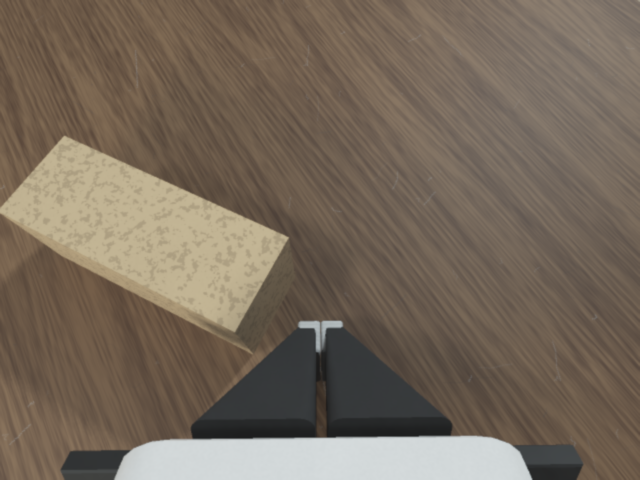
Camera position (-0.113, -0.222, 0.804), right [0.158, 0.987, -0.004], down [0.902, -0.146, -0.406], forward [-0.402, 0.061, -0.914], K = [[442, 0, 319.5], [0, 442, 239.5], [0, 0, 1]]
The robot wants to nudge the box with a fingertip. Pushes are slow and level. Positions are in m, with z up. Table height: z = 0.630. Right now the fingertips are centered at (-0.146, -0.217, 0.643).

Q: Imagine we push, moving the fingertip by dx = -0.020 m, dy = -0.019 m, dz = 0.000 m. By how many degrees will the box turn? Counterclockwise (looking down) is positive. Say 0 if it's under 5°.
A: 0

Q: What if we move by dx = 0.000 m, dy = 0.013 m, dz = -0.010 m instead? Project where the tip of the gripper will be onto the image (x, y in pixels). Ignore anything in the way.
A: (353, 336)
